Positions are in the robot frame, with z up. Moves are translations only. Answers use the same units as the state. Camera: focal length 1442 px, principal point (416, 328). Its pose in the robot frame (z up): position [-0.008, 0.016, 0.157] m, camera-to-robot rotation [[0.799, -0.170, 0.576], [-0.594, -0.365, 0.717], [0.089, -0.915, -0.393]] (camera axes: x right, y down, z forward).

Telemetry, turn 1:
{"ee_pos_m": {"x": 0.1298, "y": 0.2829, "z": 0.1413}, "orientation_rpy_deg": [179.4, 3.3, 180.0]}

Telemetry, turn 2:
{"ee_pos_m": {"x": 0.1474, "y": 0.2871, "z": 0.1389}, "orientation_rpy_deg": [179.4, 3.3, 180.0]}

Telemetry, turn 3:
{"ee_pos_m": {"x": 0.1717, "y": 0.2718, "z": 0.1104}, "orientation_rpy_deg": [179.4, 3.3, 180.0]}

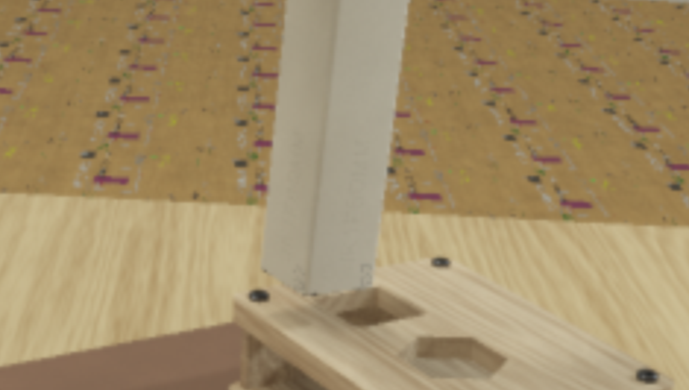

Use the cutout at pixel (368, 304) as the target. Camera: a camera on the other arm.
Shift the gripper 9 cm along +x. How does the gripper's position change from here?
{"x": 0.0900, "y": 0.0000, "z": 0.0000}
